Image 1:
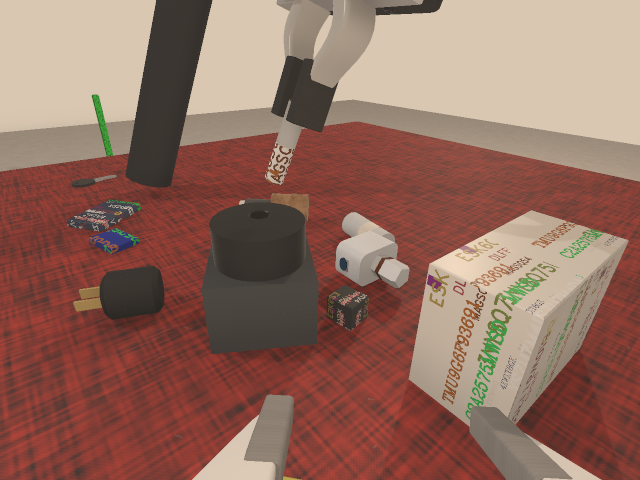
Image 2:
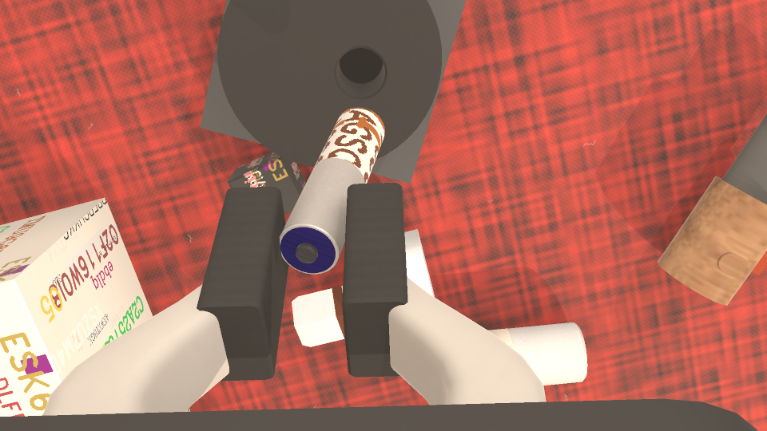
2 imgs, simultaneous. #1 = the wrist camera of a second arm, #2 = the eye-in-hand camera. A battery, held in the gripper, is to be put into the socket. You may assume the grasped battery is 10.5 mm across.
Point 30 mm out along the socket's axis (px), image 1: (256, 162)
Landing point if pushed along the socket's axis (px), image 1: (275, 211)

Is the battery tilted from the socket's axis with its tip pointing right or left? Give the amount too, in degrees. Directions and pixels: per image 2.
Right, 12°

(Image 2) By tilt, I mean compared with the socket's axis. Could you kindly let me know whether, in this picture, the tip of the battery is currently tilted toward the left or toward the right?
The tip is tilted toward the right.
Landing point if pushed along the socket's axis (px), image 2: (361, 112)
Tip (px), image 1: (273, 180)

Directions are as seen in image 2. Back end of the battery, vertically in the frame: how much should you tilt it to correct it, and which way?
16°, up
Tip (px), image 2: (361, 128)
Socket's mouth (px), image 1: (259, 214)
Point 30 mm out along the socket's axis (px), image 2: (360, 93)

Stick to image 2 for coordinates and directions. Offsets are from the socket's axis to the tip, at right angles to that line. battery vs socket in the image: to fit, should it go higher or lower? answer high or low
high

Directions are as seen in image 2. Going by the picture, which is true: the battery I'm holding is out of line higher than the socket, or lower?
lower
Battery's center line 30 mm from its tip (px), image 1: (290, 129)
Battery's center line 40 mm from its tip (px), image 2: (313, 237)
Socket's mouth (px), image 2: (360, 72)
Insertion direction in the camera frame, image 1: [-0.02, 0.89, 0.46]

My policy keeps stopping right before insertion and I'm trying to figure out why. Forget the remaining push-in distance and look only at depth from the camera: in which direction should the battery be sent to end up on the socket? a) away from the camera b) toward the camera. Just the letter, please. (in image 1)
b

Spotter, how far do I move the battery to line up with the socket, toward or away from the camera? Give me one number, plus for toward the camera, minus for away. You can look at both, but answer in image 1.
+3 mm

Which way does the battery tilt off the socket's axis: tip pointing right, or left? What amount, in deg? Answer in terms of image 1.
Left, 19°

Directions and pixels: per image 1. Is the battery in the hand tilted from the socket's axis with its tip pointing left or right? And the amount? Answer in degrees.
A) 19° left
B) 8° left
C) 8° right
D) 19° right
A
